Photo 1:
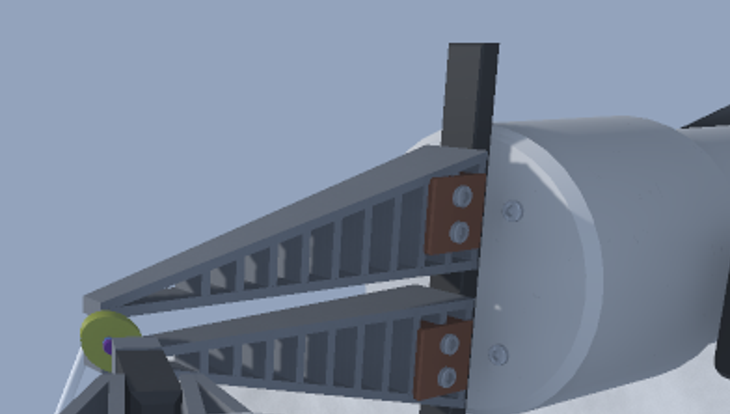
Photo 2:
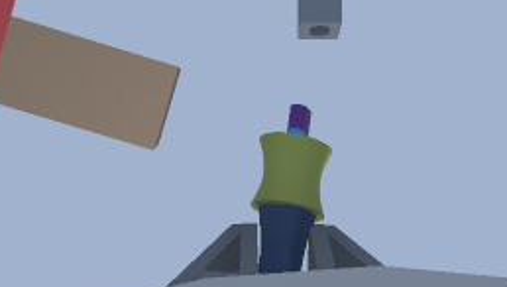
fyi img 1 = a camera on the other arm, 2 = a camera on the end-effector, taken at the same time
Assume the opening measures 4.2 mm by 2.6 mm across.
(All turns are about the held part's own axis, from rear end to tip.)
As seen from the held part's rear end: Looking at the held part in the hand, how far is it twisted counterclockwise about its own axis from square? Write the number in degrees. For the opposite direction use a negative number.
+27

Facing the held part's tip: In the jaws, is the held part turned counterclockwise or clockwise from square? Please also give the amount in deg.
Clockwise, 27°

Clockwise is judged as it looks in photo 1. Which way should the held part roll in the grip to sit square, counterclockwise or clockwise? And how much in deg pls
Counterclockwise, 27°
